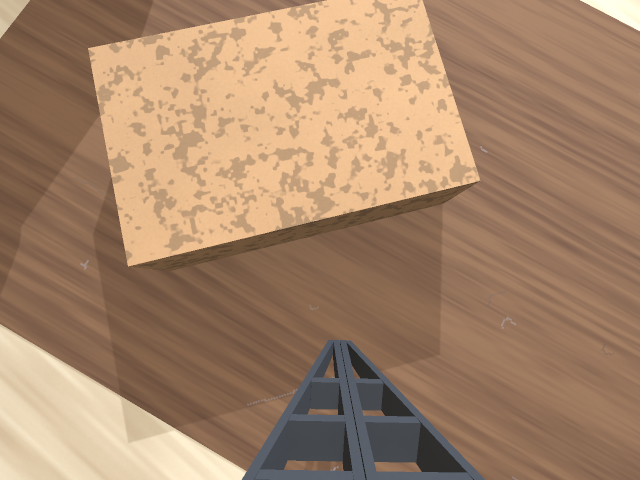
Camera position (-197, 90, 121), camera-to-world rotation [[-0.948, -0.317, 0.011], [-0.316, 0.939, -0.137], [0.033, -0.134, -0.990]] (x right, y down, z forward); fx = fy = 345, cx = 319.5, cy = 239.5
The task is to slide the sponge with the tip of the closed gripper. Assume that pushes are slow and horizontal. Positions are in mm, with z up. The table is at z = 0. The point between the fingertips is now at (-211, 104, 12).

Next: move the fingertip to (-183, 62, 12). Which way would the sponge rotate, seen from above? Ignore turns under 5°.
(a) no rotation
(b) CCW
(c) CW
a

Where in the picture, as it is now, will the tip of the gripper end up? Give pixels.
(296, 191)

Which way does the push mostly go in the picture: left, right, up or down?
up
